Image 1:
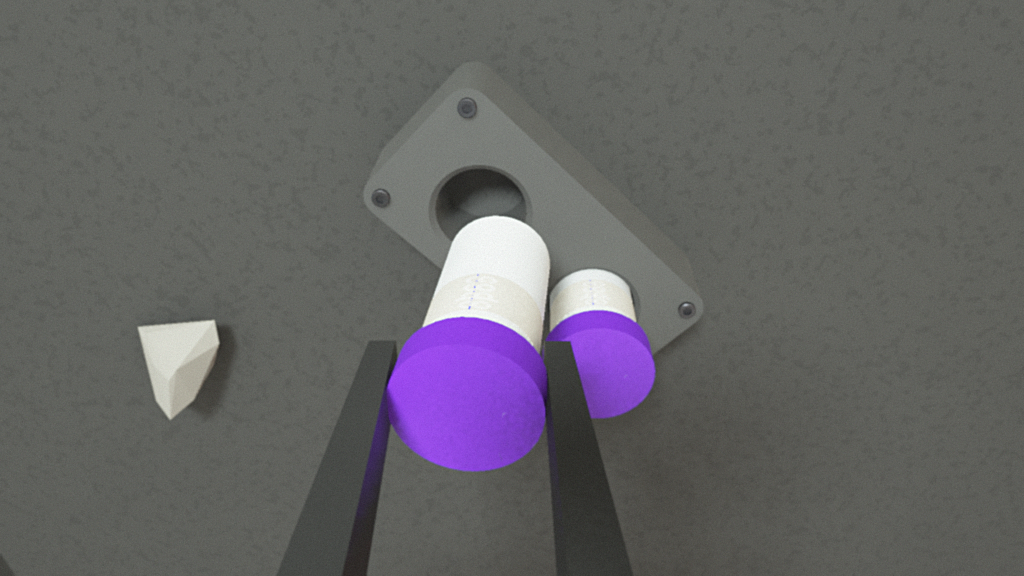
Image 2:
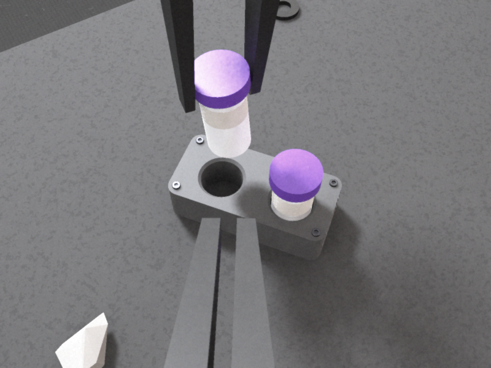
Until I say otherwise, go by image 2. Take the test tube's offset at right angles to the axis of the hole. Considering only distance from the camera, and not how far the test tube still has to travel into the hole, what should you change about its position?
Move it closer to the camera
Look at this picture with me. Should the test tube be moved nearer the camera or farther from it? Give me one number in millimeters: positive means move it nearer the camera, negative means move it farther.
+5 mm
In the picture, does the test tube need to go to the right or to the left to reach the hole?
It needs to go to the left.
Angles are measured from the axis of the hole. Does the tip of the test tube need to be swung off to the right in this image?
No.
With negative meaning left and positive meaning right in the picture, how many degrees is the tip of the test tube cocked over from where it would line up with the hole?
4°
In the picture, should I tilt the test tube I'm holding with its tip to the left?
Yes
